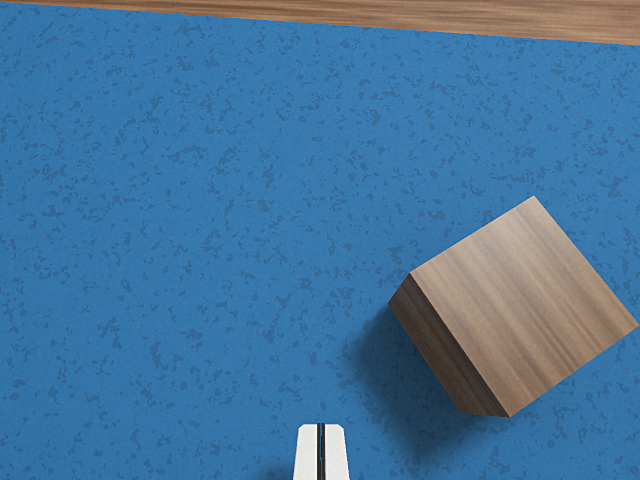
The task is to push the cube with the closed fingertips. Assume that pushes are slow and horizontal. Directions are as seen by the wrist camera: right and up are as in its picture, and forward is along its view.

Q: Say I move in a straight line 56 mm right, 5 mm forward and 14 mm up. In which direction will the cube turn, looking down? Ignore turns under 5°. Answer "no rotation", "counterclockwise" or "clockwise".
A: counterclockwise

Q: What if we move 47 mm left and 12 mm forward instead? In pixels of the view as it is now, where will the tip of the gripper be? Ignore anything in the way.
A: (159, 415)

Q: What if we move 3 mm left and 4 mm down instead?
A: (311, 447)
